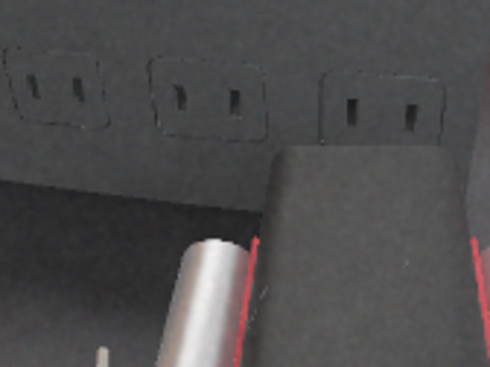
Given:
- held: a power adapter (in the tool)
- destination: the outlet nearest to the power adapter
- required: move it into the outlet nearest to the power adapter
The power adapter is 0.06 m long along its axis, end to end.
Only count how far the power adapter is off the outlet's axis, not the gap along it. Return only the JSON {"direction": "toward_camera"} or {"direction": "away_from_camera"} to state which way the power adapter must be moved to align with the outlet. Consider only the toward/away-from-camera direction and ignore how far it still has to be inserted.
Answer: {"direction": "away_from_camera"}

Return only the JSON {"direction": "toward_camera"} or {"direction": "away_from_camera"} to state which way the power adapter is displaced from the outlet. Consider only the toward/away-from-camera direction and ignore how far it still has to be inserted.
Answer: {"direction": "toward_camera"}

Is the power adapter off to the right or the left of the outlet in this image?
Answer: The left

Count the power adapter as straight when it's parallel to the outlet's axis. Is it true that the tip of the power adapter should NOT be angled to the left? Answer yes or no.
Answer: yes

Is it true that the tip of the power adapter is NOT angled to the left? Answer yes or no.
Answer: no

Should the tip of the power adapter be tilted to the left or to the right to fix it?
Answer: The tip should be tilted to the right.
